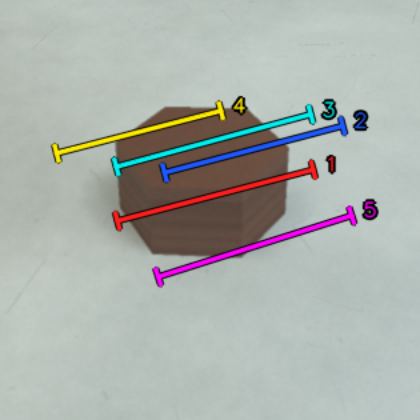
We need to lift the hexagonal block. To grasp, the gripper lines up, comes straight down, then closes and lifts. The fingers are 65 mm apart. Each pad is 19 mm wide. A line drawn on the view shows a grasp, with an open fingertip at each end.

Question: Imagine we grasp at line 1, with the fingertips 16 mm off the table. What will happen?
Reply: It's held firmly, and lifts cleanly.
